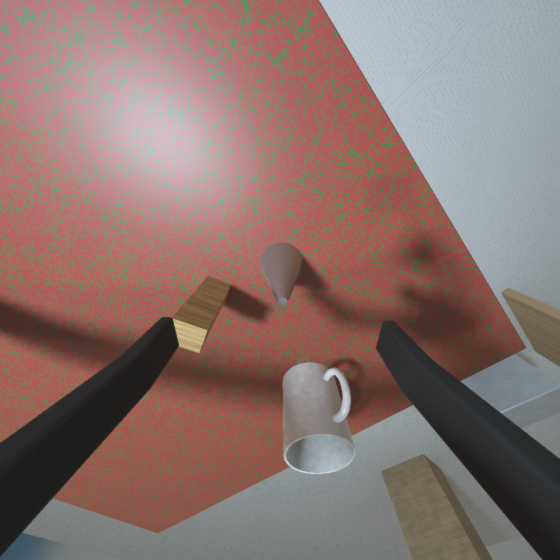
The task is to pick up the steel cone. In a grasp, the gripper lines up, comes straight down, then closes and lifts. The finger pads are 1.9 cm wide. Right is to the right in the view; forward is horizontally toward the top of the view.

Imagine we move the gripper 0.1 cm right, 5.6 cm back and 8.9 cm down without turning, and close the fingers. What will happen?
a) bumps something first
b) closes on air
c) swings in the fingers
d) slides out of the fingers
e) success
b

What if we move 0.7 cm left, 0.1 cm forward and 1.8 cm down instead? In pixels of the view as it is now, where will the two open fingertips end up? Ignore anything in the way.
(178, 312) and (353, 314)

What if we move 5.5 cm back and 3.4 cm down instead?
(211, 361) and (345, 363)

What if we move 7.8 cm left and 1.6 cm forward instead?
(7, 305) and (224, 309)

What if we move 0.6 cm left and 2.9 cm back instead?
(176, 373) and (358, 376)
